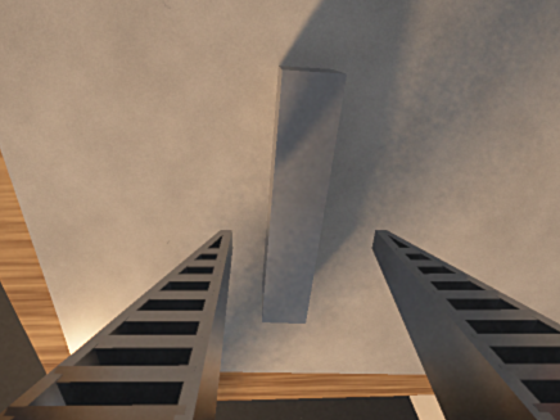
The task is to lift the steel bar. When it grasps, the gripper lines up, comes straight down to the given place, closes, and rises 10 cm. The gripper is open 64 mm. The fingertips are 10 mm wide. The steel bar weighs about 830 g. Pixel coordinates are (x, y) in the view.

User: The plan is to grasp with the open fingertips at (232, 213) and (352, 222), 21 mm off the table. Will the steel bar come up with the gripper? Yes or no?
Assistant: Yes
